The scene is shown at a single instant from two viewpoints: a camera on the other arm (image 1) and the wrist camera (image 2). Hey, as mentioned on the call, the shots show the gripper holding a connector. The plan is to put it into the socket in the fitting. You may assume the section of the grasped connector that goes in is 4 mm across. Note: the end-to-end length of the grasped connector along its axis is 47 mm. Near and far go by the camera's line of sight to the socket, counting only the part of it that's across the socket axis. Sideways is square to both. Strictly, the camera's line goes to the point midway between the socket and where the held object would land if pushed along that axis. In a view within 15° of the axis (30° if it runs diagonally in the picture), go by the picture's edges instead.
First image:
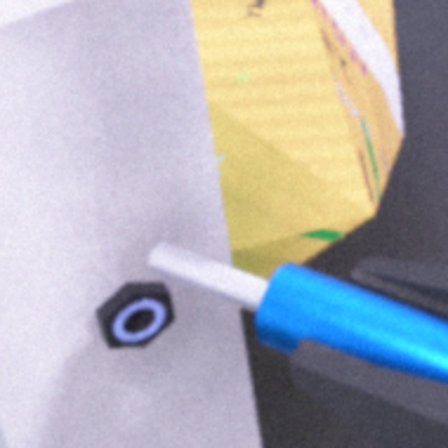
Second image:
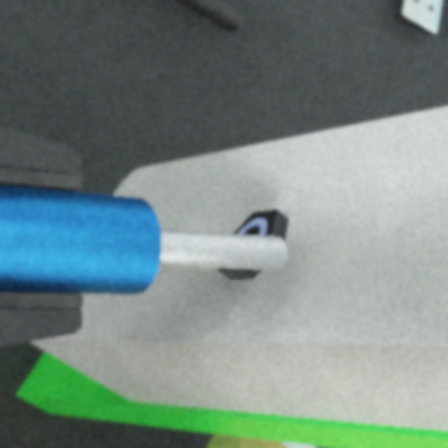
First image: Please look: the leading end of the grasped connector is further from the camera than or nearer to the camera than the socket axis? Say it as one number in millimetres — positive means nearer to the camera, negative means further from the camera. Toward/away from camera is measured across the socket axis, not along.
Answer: 10.6
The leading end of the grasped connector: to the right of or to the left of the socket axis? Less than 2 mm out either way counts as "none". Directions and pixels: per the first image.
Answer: right
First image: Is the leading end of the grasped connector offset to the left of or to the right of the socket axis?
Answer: right
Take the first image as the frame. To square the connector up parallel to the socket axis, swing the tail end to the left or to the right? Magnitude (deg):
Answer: left, 33 degrees
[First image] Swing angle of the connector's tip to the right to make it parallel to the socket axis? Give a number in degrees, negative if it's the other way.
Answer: 33
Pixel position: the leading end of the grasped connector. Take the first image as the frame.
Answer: (154, 255)
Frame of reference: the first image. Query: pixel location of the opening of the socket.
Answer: (139, 320)
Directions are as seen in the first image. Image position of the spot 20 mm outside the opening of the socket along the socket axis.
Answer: (203, 431)
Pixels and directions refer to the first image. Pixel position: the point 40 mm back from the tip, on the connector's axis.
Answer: (440, 365)
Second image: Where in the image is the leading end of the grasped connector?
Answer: (280, 253)
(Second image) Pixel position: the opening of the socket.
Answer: (247, 239)
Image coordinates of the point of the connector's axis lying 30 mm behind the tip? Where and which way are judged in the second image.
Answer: (15, 240)
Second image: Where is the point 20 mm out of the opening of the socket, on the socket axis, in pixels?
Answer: (117, 138)
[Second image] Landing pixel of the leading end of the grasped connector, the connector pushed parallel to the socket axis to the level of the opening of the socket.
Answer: (286, 258)
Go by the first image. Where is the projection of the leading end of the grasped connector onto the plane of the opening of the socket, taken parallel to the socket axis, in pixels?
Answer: (151, 250)
